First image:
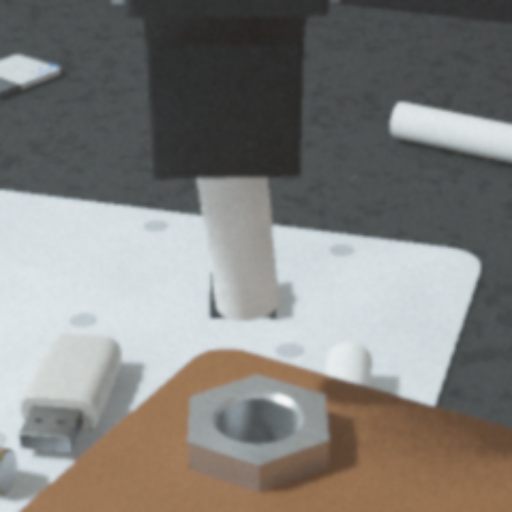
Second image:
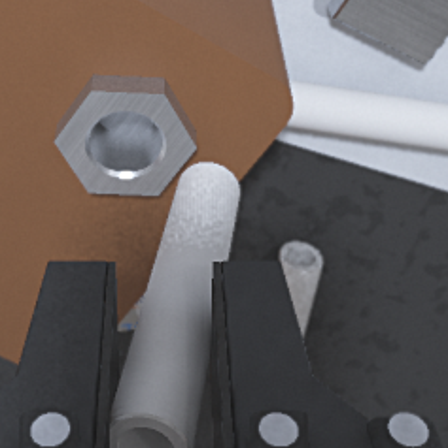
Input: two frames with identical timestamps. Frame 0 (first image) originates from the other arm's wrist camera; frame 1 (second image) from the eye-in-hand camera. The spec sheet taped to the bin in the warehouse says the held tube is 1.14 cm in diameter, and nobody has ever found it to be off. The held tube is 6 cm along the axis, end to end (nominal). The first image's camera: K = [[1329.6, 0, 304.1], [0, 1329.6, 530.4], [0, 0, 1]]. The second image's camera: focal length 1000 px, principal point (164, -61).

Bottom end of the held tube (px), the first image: (248, 300)
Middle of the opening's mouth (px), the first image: (258, 417)
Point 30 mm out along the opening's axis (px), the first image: (255, 264)
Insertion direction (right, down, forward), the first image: [-0.01, 0.77, 0.63]
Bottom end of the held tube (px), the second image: (208, 189)
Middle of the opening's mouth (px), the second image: (125, 144)
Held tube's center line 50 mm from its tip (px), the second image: (160, 391)
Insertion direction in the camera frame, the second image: [0.00, -0.41, 0.91]
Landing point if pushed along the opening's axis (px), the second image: (205, 142)
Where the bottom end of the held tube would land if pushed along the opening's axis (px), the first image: (249, 369)
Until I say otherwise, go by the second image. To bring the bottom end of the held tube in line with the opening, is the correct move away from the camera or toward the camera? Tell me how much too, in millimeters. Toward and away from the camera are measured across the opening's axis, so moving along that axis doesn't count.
Away, 0.6 mm
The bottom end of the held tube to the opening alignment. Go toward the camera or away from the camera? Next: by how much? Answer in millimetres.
Away, 0.6 mm
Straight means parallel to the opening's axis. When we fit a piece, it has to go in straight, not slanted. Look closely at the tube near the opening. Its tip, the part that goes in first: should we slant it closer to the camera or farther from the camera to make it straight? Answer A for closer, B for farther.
A
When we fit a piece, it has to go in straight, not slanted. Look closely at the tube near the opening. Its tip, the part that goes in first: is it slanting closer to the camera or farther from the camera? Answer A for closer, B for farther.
B
